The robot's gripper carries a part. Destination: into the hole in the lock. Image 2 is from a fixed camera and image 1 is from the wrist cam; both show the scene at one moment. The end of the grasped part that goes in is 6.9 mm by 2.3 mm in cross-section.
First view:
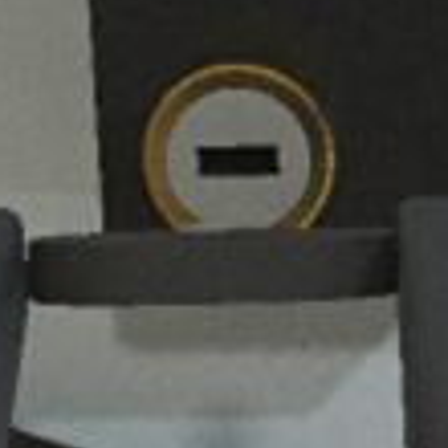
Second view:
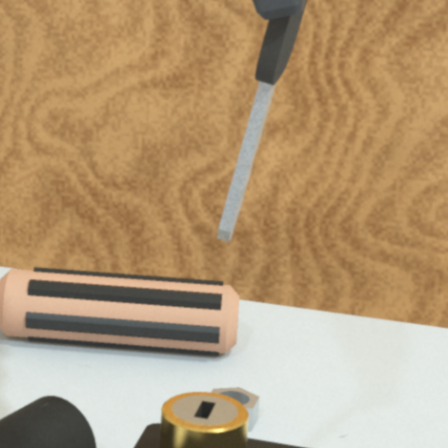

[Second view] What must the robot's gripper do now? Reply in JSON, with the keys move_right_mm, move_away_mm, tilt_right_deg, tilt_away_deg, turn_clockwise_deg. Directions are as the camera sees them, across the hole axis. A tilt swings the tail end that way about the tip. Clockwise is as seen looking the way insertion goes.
{"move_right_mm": -1.8, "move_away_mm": 1.5, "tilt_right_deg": -11, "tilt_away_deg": 6, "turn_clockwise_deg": 0}
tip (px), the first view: (224, 237)
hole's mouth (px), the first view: (238, 161)
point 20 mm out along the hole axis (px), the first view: (223, 214)
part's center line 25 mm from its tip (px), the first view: (219, 251)
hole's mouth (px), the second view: (204, 410)
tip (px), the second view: (224, 238)
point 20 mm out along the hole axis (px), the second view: (210, 314)
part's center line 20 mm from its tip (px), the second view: (251, 141)
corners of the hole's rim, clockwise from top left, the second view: (202, 400), (216, 403), (207, 419), (193, 417)
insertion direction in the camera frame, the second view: [-0.03, 0.96, 0.26]
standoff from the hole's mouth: 36 mm
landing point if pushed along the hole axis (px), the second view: (214, 414)
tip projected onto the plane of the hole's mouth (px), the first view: (250, 137)
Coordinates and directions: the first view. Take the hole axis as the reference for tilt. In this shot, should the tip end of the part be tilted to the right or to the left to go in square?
It should be tilted to the right.
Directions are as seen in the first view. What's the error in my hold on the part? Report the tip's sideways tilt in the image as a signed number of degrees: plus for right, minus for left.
-3.1°
